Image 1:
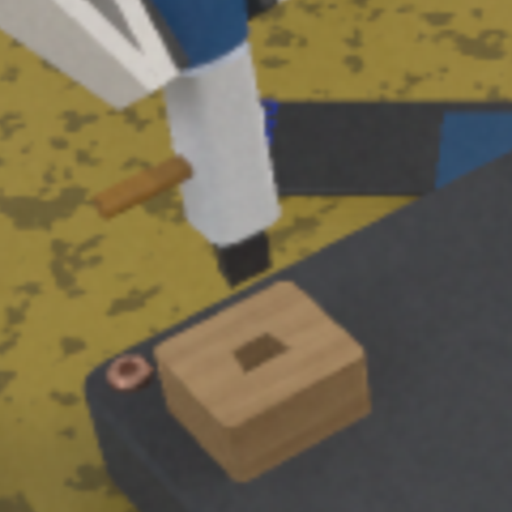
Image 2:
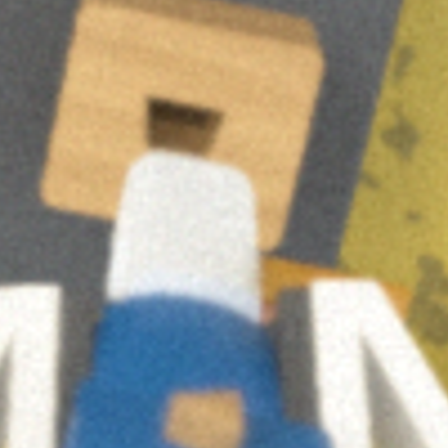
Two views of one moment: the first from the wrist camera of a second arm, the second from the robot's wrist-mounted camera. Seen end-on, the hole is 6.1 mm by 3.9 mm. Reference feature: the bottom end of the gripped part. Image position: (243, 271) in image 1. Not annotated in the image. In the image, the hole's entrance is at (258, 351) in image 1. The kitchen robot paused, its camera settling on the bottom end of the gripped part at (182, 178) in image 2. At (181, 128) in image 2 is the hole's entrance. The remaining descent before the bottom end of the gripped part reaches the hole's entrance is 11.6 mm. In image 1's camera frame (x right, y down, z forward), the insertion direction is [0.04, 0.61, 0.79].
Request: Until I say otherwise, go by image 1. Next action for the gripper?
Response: It's lined up and straight, so push it straight in.
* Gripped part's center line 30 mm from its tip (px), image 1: (198, 24)
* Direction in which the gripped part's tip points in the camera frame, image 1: [0.04, 0.60, 0.80]
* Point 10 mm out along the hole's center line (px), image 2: (182, 171)
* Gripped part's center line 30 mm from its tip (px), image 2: (186, 356)
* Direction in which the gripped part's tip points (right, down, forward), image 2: [0.01, -0.22, 0.98]
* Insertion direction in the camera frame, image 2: [0.01, -0.22, 0.98]
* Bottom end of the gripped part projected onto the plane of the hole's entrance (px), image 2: (181, 128)
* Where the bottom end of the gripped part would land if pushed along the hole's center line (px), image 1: (258, 351)
